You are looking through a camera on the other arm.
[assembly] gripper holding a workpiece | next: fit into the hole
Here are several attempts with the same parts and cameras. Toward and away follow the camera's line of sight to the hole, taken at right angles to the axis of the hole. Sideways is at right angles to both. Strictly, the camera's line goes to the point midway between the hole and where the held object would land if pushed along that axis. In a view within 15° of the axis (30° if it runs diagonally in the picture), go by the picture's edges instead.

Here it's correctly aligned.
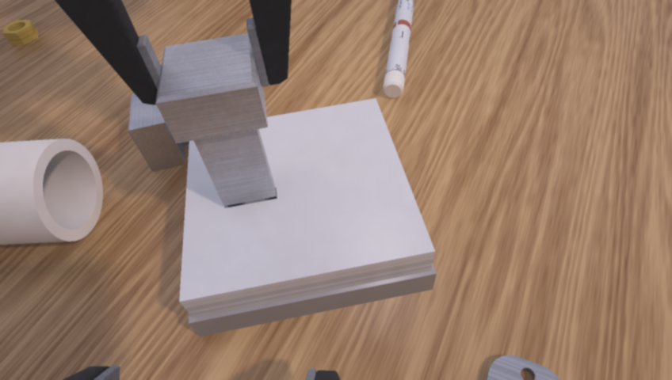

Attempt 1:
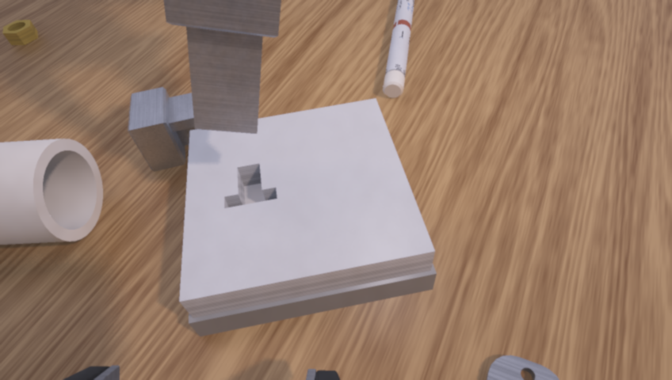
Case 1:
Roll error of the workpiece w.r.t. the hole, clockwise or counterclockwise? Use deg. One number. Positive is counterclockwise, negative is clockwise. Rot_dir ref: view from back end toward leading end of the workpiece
-6
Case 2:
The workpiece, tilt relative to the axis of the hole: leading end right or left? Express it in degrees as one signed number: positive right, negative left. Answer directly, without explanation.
-15
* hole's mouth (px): (249,183)
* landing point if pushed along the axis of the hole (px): (249,173)
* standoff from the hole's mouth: 27.8 mm

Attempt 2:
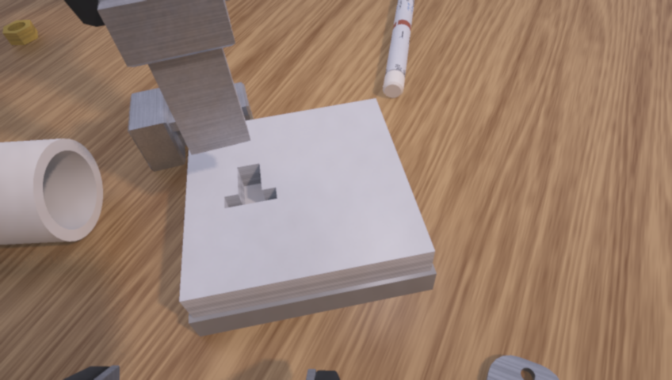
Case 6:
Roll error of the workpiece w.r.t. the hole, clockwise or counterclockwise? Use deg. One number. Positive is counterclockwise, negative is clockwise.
+6
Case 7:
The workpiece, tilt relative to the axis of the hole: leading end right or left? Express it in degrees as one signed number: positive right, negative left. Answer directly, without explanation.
0
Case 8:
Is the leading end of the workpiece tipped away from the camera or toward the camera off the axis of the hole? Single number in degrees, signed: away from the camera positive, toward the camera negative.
0
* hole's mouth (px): (249,183)
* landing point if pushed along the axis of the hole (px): (238,179)
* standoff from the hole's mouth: 23.6 mm
